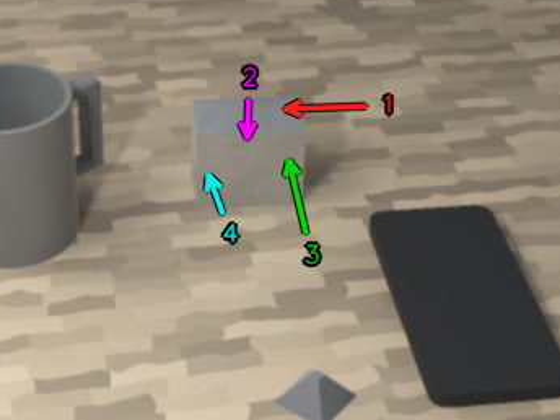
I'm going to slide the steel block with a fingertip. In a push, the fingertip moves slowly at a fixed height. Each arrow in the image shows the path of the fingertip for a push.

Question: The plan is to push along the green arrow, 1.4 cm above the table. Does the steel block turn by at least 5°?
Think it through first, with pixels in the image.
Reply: The push goes from (305, 232) to (288, 161).
In the image, it goes mostly up.
The center of mass is at (246, 152). Projected to the push's height, it's at (246, 169).
The push's line passes right of the center of mass.
Pushing up, right of the center of mass, turns it counterclockwise.
Answer: Yes
